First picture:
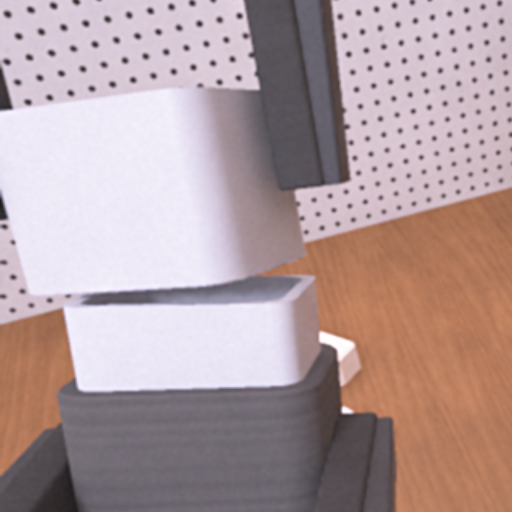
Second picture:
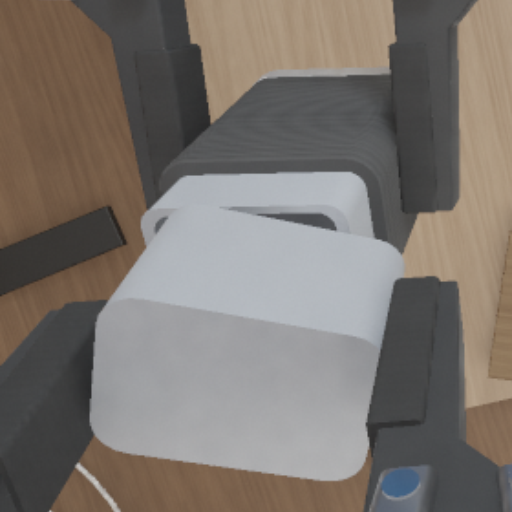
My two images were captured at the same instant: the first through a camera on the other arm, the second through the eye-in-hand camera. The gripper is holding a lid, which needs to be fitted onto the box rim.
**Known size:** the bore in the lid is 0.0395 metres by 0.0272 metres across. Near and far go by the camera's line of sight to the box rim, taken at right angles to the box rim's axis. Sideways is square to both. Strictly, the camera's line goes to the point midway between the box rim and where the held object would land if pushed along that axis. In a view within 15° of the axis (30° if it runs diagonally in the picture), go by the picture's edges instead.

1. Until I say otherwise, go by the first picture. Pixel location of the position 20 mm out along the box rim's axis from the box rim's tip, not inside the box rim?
[184, 175]

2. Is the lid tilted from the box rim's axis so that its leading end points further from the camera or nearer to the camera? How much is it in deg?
nearer, 3°

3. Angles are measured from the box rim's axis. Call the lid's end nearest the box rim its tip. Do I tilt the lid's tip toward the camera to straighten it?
No.

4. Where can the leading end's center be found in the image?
[175, 274]

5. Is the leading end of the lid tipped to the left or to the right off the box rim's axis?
right

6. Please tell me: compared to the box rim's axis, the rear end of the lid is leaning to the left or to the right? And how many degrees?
left, 5°

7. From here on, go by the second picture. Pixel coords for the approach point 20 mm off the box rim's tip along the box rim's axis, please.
[211, 330]

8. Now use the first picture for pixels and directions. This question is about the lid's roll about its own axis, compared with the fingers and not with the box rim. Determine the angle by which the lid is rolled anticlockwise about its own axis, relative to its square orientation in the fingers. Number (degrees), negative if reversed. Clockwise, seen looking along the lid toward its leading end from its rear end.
-18

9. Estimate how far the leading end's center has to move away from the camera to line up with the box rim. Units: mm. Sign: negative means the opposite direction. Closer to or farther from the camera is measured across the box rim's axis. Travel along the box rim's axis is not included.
-5

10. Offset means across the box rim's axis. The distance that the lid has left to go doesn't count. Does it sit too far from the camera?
Yes.

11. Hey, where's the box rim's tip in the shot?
[199, 289]

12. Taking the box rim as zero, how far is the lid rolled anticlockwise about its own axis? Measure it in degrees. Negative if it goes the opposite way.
-18

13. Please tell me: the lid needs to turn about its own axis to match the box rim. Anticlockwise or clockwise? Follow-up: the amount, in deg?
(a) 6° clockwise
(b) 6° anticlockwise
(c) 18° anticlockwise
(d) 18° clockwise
c

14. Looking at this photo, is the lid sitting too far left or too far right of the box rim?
It's sitting too far left.

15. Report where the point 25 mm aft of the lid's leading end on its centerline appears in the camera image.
[142, 132]

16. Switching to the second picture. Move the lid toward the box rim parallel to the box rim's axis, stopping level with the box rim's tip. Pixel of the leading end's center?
[285, 284]

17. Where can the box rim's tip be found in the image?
[254, 267]

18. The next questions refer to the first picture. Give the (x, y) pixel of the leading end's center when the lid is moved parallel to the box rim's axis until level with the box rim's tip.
[176, 286]

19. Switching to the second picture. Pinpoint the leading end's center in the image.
[281, 290]
